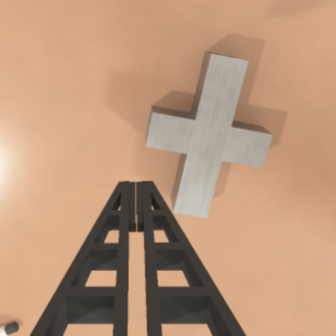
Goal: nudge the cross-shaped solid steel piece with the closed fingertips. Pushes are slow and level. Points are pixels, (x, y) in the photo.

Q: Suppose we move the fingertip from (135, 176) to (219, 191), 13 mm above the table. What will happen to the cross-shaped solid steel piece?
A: It slides, and turns counterclockwise by about 35° (seen from above).
